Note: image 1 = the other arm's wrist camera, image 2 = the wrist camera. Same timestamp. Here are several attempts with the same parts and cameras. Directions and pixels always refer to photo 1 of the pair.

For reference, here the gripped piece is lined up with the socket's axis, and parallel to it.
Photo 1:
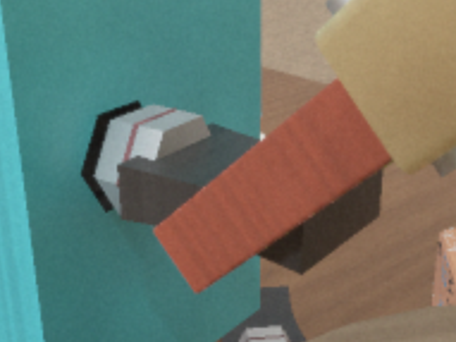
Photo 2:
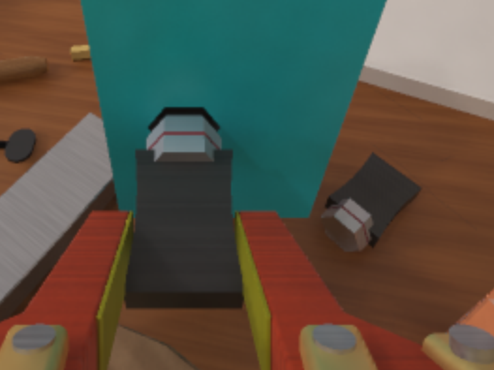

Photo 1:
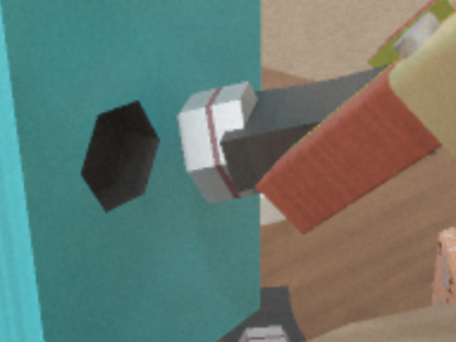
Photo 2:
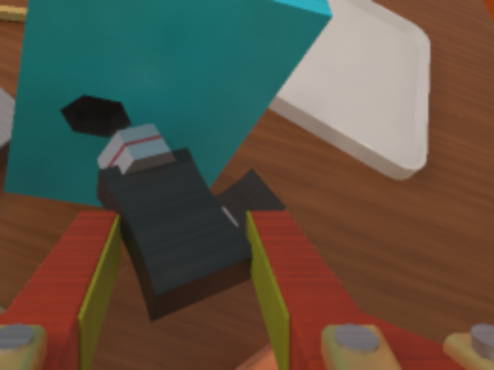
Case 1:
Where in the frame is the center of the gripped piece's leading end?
x=198, y=149

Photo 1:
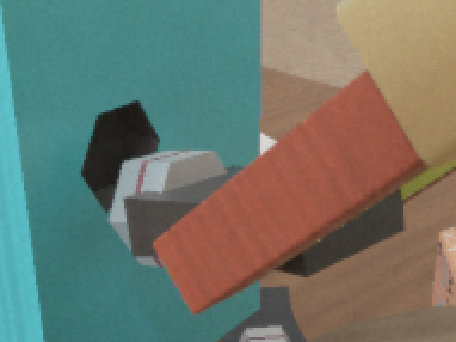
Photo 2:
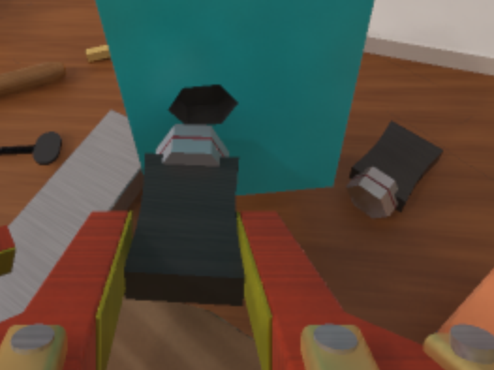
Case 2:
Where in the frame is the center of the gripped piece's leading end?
x=152, y=206

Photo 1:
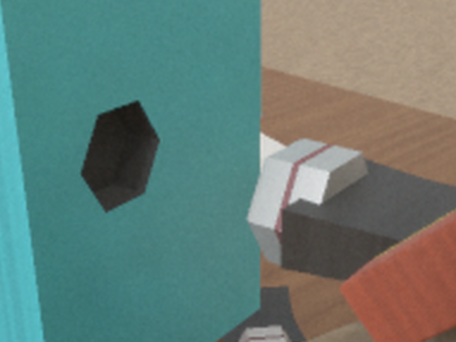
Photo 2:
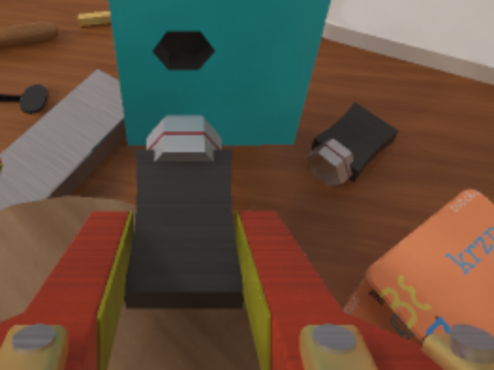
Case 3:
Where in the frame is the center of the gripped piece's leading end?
x=281, y=198
